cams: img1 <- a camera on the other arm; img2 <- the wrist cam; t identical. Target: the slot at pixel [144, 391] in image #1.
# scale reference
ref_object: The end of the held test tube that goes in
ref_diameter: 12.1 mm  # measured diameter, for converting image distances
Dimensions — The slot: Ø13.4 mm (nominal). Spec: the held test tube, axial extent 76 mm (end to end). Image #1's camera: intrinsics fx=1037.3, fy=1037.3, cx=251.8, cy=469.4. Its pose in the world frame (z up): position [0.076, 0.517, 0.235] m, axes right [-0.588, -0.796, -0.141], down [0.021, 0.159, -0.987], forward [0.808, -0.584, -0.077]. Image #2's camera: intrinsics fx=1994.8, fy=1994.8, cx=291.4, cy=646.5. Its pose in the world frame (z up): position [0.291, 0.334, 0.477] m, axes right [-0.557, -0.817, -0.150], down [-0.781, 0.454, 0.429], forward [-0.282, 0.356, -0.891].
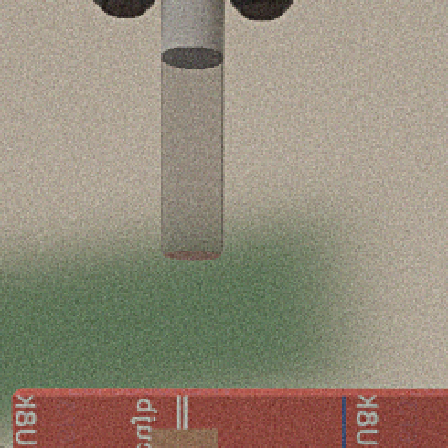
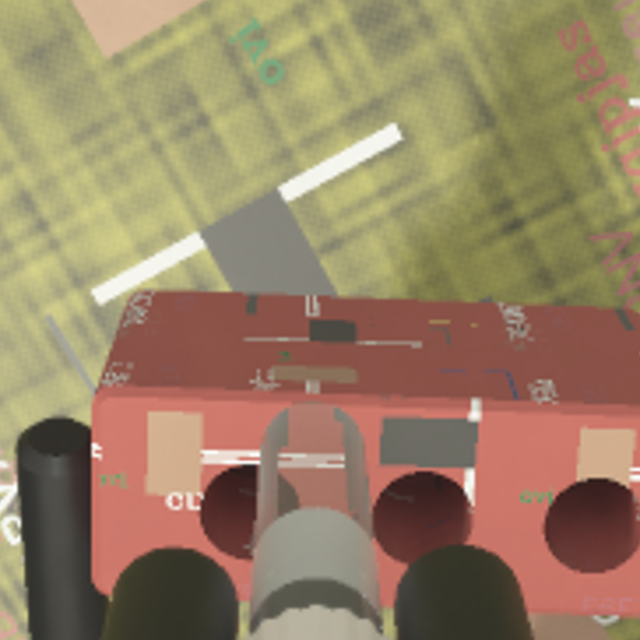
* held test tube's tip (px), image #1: [192, 255]
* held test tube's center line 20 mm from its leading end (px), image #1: [192, 150]
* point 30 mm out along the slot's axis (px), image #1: [143, 220]
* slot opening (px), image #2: [250, 512]
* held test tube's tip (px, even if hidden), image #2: [312, 449]
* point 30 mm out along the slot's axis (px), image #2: [243, 598]
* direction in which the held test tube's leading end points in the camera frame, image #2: [0.00, -0.40, 0.92]
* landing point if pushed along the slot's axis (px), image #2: [312, 384]
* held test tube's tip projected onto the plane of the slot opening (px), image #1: [192, 395]
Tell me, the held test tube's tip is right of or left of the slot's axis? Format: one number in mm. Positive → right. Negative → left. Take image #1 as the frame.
9
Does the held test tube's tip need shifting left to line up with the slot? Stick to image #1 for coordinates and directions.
yes
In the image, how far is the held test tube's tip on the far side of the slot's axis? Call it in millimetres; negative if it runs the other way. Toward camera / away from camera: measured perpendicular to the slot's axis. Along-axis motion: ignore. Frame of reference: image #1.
17
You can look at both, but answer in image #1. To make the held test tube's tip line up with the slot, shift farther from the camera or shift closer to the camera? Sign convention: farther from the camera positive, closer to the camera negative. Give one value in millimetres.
-17
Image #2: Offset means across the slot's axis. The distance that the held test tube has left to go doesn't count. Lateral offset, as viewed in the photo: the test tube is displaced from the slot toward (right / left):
Right
